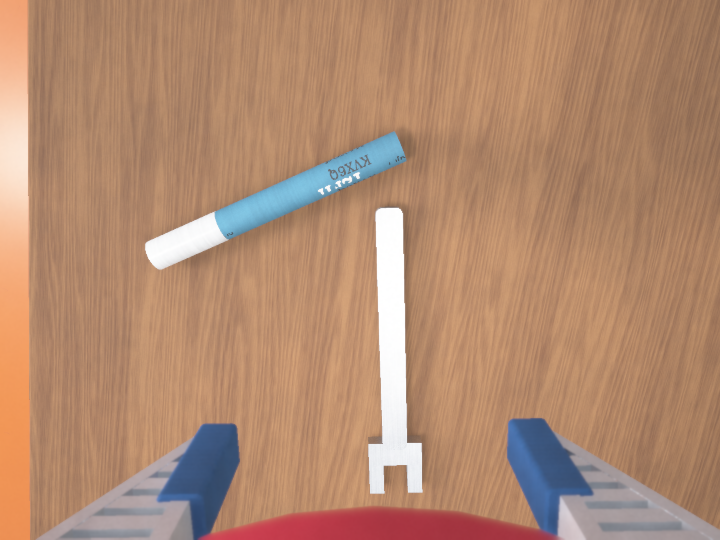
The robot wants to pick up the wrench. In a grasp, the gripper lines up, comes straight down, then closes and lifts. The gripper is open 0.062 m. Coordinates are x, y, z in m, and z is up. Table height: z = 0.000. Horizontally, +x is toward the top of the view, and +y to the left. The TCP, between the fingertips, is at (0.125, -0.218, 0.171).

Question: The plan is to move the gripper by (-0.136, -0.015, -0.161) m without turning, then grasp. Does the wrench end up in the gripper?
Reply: No.
